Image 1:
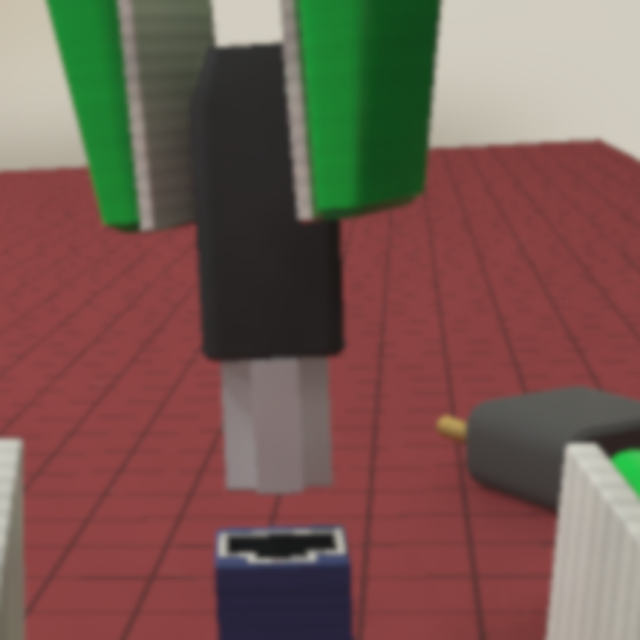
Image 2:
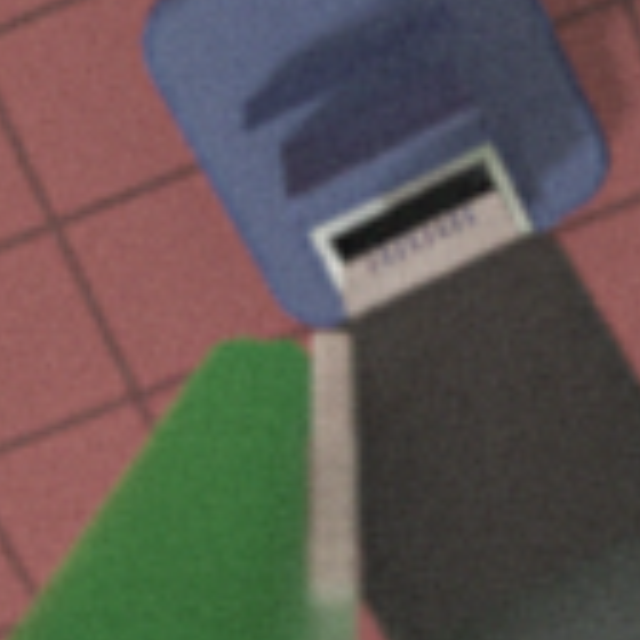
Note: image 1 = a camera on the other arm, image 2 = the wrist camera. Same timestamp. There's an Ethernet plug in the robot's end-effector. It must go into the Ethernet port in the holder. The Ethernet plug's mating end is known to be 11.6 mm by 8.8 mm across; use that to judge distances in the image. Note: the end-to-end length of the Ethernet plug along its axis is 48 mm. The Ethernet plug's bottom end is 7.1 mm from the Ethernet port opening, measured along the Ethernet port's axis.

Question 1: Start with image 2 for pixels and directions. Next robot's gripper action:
It's lined up and straight, so push it straight in.
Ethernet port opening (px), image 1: (281, 543)
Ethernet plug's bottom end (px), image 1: (279, 481)
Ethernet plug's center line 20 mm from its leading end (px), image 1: (271, 305)
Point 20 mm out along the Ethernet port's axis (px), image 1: (273, 369)
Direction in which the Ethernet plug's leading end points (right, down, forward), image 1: [0.07, 0.98, 0.19]
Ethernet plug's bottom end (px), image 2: (439, 271)
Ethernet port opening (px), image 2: (427, 241)
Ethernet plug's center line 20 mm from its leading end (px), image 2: (481, 388)
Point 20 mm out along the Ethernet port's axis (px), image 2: (464, 346)
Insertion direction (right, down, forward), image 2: [-0.05, -0.32, 0.94]
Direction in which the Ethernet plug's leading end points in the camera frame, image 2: [-0.05, -0.32, 0.95]
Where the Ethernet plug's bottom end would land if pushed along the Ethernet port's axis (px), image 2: (427, 238)
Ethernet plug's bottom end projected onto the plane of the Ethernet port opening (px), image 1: (282, 542)
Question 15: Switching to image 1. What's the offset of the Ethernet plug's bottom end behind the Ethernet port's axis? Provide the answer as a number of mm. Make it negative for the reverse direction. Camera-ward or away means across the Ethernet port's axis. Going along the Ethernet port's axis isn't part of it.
+0.2
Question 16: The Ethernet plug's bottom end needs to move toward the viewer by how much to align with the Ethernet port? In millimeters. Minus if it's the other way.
+0.2
